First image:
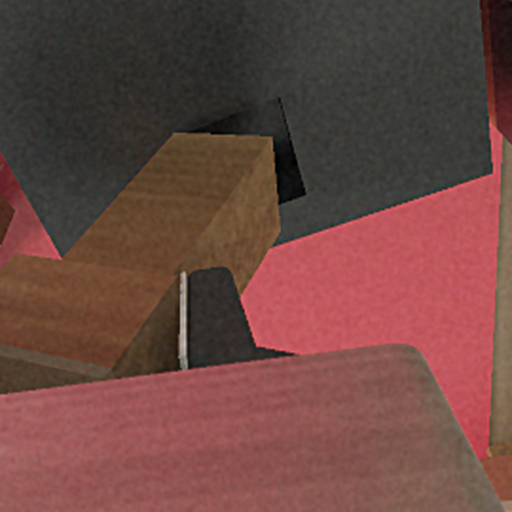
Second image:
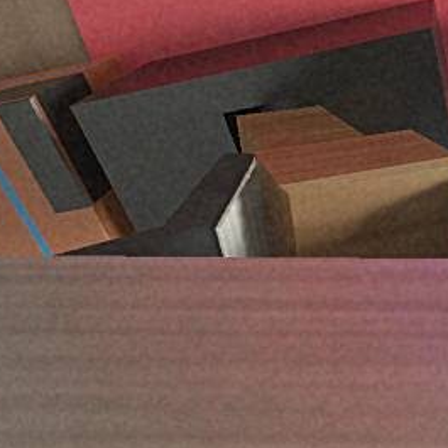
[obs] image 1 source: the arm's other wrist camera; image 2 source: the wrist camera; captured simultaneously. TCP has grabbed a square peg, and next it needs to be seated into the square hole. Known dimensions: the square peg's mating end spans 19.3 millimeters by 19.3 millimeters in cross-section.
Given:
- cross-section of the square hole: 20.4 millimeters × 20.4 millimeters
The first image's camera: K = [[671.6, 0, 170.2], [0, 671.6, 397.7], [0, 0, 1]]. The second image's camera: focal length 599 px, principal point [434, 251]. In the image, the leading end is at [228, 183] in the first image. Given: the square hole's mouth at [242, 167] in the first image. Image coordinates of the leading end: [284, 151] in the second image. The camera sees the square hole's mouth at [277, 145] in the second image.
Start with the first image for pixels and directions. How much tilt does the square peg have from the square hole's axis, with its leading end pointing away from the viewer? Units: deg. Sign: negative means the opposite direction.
-4
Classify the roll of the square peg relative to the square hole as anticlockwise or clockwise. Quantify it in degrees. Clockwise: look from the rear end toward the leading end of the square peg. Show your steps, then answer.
Across its leading end, its midline runs from [183, 179] to [276, 186]
Matched to the square hole, that would run from [186, 188] to [274, 176]
So it's rolled about 12° clockwise
Answer: Clockwise, 12°
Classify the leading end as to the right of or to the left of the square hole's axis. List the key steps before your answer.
Leading end at [228, 183], square hole at [242, 167]
Gap along the axis ≈ 5.3 mm
Pushed straight in, it lands at [227, 171]
Its miss has a component of 16.2 px to the left
Scale that way ≈ 5.18 px/mm
Offset = 16.2 / 5.18 = 3.1 mm
Answer: Left
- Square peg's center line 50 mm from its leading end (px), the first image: [97, 361]
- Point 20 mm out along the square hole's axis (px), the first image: [250, 214]
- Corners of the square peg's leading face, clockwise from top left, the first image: [174, 132], [272, 136], [280, 231], [191, 222]
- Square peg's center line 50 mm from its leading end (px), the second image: [354, 226]
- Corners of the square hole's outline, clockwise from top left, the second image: [222, 113], [303, 96], [329, 175], [252, 189]
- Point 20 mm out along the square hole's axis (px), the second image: [255, 178]
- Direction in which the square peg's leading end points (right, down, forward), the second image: [-0.44, -0.39, 0.81]
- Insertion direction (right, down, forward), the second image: [0.02, -0.51, 0.86]
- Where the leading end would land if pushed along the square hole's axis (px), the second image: [289, 143]
